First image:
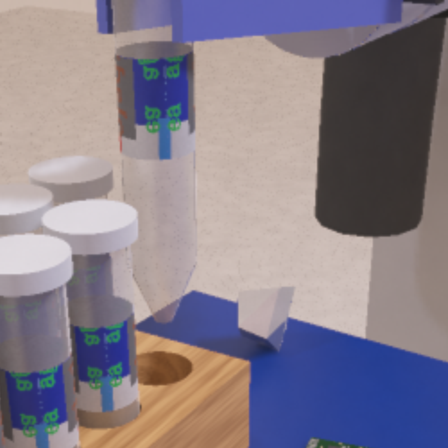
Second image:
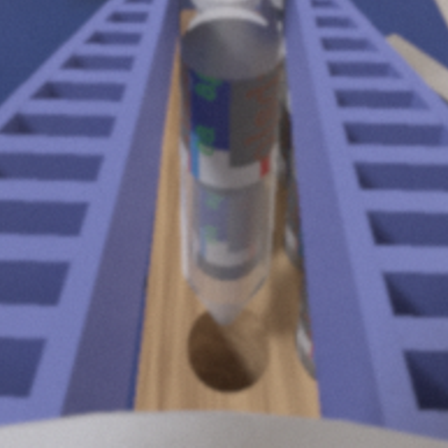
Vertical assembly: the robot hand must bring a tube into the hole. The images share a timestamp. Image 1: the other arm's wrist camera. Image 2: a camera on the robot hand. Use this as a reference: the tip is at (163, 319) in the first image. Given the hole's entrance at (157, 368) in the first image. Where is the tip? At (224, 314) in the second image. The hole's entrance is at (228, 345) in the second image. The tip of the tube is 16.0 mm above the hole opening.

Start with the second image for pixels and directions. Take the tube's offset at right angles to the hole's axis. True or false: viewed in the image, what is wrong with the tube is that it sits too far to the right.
False

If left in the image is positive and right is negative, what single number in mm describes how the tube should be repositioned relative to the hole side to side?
-1.2 mm

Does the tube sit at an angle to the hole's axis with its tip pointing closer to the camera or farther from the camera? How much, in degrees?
Closer, 0.2 deg

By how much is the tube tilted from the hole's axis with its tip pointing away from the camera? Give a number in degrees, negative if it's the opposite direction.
-0.2

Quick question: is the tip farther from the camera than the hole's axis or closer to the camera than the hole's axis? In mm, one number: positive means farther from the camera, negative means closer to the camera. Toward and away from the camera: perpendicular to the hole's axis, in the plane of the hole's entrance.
-2.6

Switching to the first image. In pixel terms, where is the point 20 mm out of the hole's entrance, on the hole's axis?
(155, 309)

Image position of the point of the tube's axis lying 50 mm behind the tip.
(158, 156)

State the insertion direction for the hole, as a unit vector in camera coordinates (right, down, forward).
[0.04, 0.85, 0.52]

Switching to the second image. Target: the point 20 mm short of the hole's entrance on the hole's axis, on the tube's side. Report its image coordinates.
(230, 292)

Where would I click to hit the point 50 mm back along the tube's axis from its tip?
(228, 156)

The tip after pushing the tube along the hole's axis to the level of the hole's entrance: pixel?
(223, 356)

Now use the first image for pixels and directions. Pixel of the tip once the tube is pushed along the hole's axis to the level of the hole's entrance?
(165, 365)
